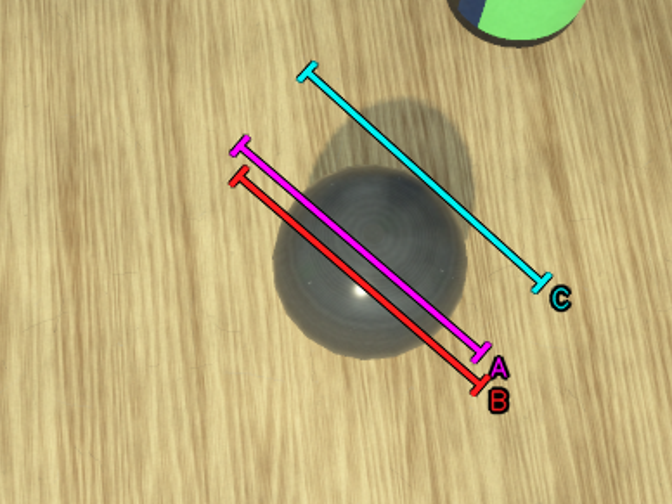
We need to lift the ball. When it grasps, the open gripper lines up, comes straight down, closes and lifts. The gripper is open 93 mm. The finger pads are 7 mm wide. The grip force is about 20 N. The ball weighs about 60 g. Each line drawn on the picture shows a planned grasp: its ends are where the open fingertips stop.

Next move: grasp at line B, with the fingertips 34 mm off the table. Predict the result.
It's held firmly, and lifts cleanly.
